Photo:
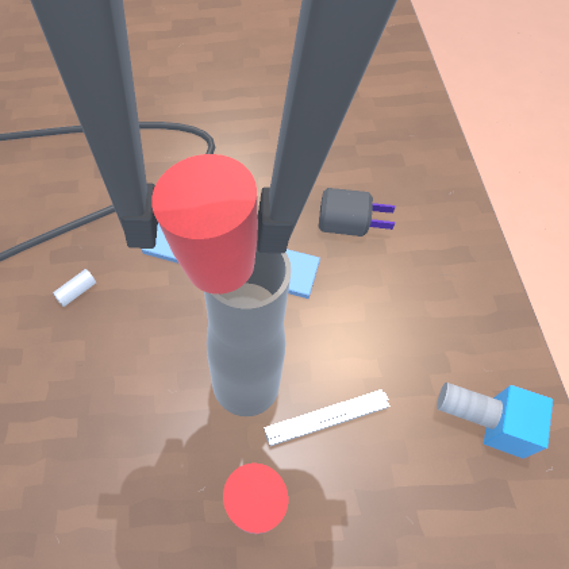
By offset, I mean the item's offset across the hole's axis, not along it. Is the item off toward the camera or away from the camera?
toward the camera

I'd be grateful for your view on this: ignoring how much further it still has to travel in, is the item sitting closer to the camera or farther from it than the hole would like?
closer

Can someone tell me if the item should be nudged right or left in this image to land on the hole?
It should be nudged right.

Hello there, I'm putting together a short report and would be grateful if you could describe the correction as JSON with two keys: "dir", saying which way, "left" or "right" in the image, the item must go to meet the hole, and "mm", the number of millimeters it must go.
{"dir": "right", "mm": 9}

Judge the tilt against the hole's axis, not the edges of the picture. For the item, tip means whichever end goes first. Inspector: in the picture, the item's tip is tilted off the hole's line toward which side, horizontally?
Right

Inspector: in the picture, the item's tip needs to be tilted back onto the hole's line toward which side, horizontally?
Left

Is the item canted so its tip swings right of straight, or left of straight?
Right
